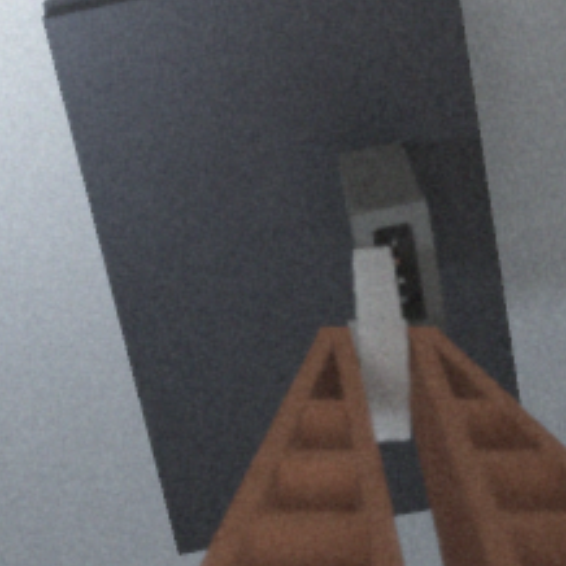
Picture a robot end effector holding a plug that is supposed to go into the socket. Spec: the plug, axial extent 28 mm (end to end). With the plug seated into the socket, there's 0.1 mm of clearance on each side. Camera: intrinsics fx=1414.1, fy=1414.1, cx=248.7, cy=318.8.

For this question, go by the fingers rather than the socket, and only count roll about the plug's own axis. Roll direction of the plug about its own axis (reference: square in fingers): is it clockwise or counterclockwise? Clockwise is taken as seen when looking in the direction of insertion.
counterclockwise
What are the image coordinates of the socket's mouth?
[400, 274]
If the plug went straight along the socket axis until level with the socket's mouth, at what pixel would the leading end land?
[373, 292]
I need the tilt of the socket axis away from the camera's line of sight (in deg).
20
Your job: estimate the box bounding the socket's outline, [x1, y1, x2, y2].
[371, 221, 427, 326]
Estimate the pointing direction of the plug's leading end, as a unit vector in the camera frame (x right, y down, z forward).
[0.03, -0.43, 0.90]
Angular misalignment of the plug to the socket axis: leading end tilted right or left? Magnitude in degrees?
3 degrees right
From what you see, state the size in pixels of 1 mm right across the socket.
6.9
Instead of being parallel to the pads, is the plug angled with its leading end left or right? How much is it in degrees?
2 degrees right
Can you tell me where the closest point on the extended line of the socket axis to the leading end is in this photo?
[400, 276]
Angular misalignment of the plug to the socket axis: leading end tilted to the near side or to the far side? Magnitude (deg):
4 degrees to the near side
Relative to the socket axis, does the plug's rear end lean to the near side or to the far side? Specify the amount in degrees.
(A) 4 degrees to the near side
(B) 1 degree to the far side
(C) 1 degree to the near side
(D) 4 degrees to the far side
D
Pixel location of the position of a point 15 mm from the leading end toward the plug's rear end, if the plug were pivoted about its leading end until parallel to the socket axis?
[383, 332]
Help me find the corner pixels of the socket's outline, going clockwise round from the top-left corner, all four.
[371, 229], [411, 221], [427, 318], [389, 326]
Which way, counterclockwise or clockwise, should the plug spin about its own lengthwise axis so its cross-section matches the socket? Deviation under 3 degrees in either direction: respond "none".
counterclockwise
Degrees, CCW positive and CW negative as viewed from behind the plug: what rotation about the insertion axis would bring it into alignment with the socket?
7°
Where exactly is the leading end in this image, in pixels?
[374, 294]
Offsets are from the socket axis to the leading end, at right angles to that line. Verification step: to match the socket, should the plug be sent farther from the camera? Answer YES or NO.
NO
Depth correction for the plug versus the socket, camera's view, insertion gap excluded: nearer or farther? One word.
nearer
